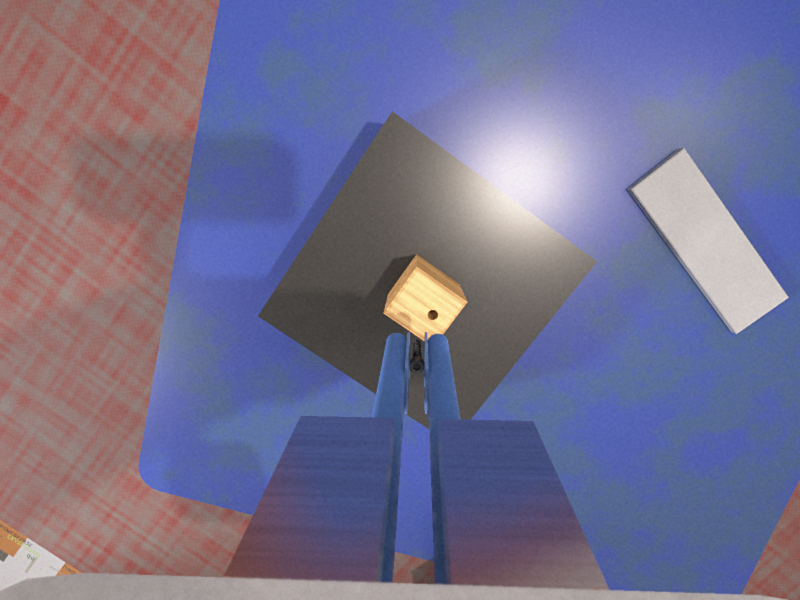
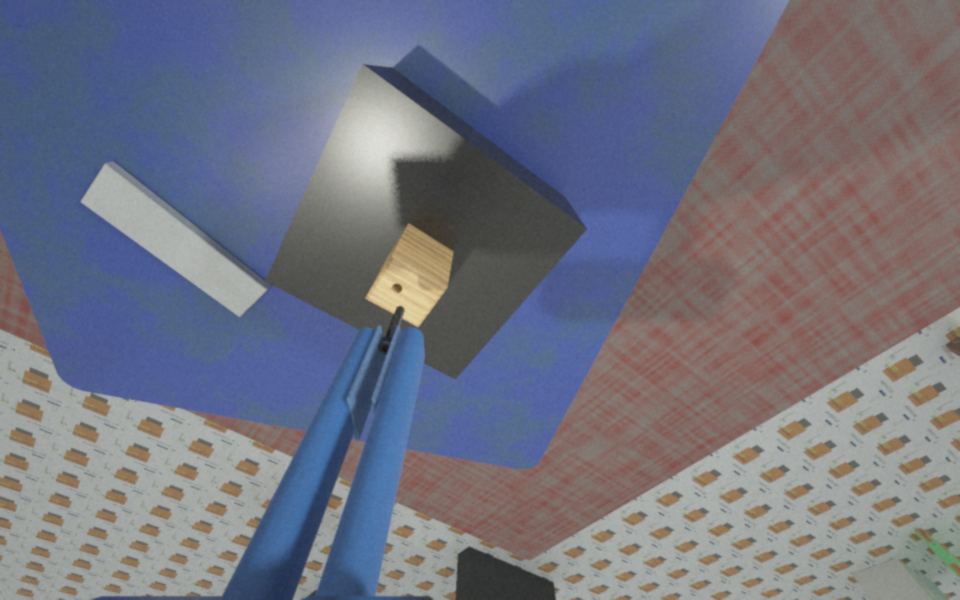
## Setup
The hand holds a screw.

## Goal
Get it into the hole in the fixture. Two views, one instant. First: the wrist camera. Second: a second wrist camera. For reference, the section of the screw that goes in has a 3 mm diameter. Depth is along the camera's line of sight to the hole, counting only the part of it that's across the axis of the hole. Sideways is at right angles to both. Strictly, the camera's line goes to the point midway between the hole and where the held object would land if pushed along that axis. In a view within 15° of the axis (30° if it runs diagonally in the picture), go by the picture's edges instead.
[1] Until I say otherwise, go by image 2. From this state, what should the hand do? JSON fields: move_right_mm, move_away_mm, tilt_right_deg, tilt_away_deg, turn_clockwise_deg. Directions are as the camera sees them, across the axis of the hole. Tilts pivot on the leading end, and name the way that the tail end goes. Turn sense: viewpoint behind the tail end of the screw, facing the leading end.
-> {"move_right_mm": -3.7, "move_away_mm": 6.4, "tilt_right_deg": 0, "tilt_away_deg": 2, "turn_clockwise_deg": 0}
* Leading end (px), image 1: [417, 343]
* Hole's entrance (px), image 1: [432, 315]
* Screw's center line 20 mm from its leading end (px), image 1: [416, 365]
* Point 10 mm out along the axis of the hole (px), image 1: [433, 322]
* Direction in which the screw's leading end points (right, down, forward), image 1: [0.04, -0.25, 0.97]
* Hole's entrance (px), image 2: [396, 288]
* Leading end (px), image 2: [400, 309]
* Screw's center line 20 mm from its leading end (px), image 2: [387, 346]
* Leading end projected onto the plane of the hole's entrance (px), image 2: [411, 278]
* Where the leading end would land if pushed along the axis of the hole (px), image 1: [416, 326]
